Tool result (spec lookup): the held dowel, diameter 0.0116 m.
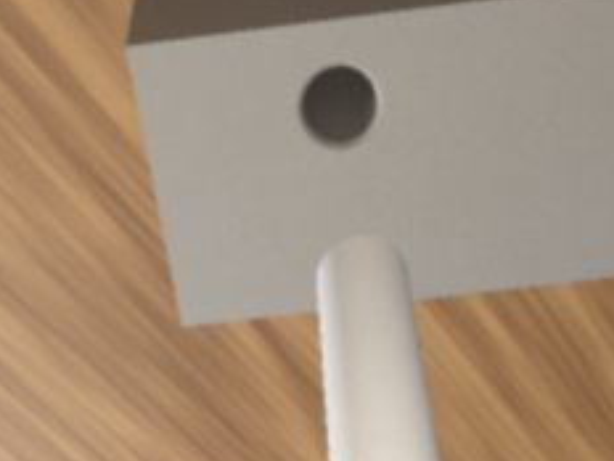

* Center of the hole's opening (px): (340, 106)
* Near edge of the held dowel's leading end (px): (356, 235)
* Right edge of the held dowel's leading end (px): (407, 271)
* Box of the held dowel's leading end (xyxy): [317, 235, 407, 319]
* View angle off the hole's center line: 22°
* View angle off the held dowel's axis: 29°
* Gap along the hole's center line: 56.2 mm
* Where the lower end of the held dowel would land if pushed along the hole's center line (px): (338, 101)
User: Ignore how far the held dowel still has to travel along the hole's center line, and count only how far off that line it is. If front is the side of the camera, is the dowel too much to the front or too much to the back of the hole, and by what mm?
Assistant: Too much to the front, 0.9 mm.
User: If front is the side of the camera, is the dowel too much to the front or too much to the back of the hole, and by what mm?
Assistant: Too much to the front, 0.9 mm.
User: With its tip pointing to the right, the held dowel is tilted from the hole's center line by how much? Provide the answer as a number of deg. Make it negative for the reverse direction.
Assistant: 0
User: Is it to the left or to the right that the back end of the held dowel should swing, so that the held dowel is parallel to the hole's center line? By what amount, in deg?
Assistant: 0°
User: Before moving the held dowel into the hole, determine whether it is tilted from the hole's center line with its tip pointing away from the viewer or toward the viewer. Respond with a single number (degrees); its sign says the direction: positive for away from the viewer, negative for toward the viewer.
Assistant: 0
